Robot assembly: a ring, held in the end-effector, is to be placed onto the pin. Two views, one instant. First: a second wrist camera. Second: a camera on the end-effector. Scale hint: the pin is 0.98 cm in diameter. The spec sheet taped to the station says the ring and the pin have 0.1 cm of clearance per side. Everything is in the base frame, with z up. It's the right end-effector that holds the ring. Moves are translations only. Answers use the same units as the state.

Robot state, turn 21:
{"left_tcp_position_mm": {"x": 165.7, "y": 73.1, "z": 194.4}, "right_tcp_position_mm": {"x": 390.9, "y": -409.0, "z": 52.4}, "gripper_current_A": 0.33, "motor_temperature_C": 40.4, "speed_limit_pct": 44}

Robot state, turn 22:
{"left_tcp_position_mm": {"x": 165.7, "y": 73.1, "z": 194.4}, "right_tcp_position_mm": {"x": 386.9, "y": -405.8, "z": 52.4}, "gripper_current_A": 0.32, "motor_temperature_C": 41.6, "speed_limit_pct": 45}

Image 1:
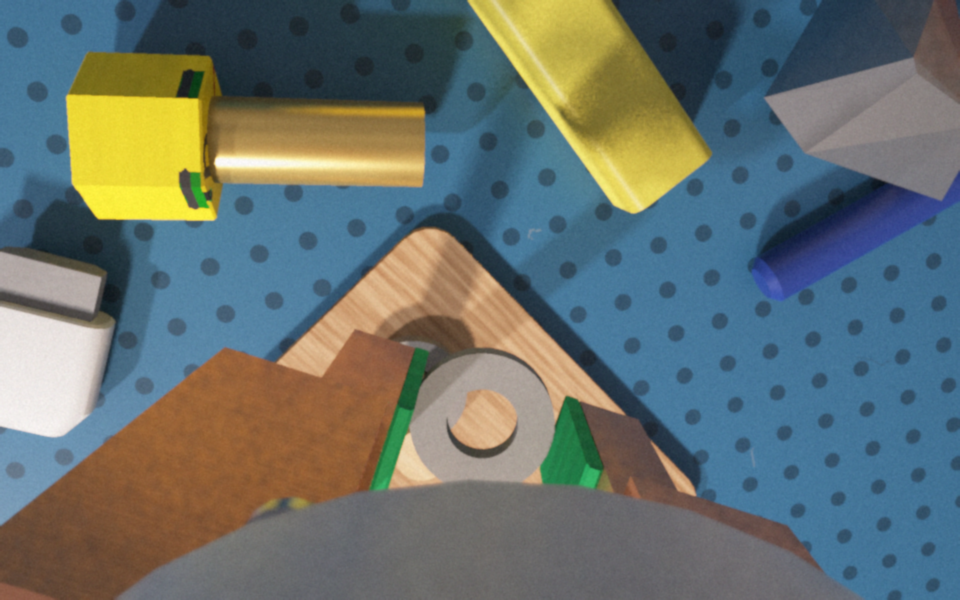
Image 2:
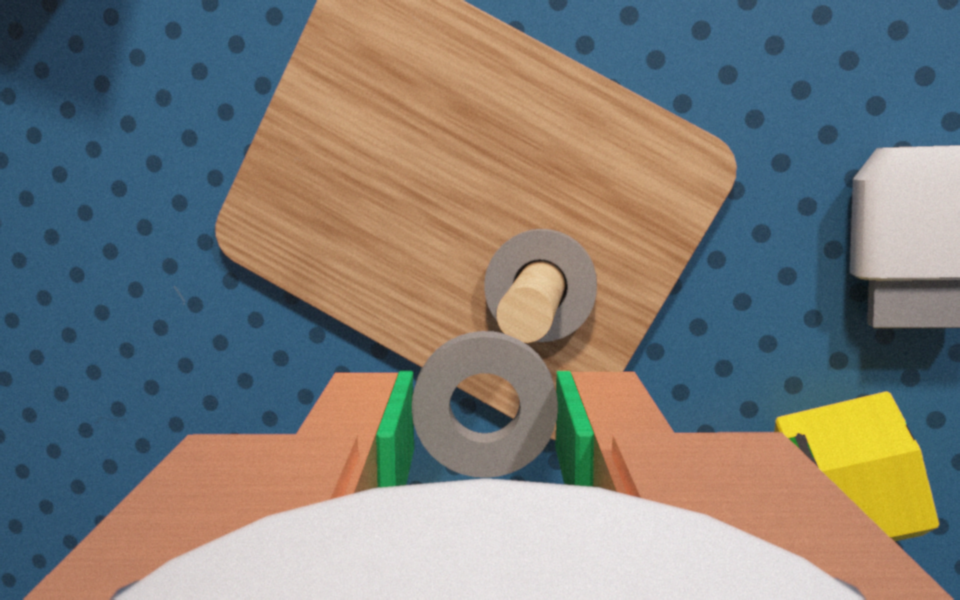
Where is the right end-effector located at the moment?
{"x": 386.9, "y": -405.8, "z": 52.4}

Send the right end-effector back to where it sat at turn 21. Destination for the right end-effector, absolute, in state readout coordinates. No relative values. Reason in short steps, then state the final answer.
Now at {"x": 386.9, "y": -405.8, "z": 52.4}
Move by {"x": 4.0, "y": -3.2, "z": 0.0}
x: 386.9 + 4.0 = 390.9
y: -405.8 - 3.2 = -409.0
z: 52.4 + 0.0 = 52.4
=> {"x": 390.9, "y": -409.0, "z": 52.4}
